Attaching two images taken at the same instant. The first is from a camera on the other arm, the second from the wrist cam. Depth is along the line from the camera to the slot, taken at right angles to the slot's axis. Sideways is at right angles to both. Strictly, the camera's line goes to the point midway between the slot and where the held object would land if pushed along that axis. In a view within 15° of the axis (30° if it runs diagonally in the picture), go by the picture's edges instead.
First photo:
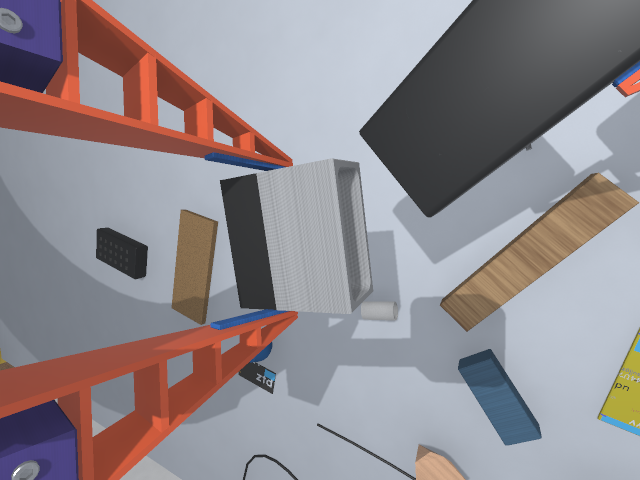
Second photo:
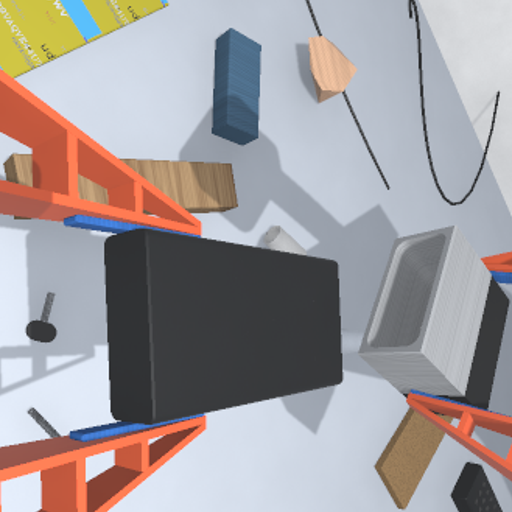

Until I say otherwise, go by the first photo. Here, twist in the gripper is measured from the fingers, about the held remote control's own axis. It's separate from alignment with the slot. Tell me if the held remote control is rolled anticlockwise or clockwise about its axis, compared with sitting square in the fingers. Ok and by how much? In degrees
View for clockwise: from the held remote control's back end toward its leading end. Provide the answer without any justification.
1.4° anticlockwise
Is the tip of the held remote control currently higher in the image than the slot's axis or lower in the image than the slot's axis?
higher
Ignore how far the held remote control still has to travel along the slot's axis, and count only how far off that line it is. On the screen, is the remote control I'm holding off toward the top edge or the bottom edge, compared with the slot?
top
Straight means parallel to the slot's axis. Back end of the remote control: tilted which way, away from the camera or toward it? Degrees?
Toward the camera, 12.5°
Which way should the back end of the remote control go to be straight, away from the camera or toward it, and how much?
Away from the camera, 12.5 degrees.
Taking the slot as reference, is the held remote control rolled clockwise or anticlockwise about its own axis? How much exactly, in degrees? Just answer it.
1.4° anticlockwise
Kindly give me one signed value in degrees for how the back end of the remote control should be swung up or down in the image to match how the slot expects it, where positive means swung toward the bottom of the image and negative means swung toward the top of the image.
+32.4°
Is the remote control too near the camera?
No
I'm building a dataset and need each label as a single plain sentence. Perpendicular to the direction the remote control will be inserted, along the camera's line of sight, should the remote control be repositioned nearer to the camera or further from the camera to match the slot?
It should be repositioned nearer to the camera.
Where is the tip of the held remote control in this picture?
[399, 172]
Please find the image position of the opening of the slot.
[355, 233]
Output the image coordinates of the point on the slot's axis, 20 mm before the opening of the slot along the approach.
[408, 229]
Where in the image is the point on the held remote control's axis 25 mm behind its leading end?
[448, 126]
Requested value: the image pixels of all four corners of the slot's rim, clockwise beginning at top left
[336, 166], [358, 168], [371, 287], [353, 305]
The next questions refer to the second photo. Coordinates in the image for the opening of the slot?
[406, 289]
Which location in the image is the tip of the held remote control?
[320, 323]
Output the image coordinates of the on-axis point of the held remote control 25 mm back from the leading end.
[282, 323]
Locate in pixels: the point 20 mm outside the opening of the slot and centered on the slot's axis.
[378, 256]
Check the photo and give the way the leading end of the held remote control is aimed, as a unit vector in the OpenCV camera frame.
[0.64, -0.02, 0.77]
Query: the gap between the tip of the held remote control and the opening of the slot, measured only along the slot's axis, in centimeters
1.34
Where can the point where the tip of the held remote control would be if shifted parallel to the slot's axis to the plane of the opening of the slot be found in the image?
[341, 341]
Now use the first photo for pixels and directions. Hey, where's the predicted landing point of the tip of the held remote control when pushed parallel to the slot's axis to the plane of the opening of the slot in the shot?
[368, 177]
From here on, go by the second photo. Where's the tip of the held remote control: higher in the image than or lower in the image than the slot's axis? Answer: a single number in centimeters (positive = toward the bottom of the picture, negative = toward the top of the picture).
3.11
